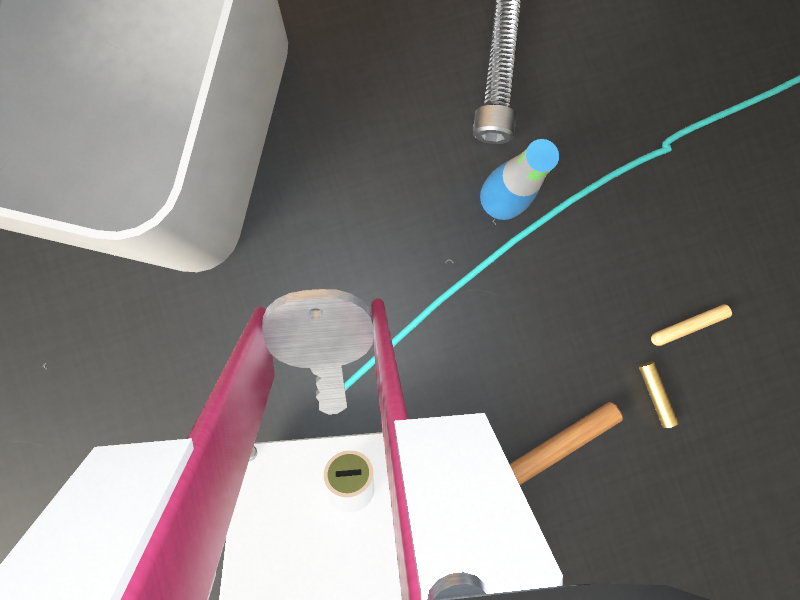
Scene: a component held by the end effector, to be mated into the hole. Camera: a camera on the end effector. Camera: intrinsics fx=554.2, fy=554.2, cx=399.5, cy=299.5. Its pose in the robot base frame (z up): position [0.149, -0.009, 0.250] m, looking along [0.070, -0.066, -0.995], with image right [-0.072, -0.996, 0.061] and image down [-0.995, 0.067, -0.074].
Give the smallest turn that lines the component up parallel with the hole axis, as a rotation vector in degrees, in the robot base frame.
[0, 0, 0]
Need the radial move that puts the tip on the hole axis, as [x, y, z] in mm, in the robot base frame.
[0.0, -2.0, 0.0]
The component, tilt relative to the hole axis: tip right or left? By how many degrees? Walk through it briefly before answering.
Tip at (332, 411)
50 mm back along its center line: (313, 299)
If it were straight, that would be at (314, 299)
The difference has a component of 1.0 px left
At about 4.3 px/mm, that's 1.0 / 4.3 = 0.2 mm
Its back end leans asin(0.2 / 50) = 0° that way
=> 0°
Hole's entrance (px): (348, 473)
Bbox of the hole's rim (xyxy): [335, 469, 361, 477]
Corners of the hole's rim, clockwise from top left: (335, 471), (361, 469), (361, 474), (335, 477)
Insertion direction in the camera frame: [0.00, 0.68, 0.74]
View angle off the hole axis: 26°
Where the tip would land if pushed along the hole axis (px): (342, 473)
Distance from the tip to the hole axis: 2.0 mm
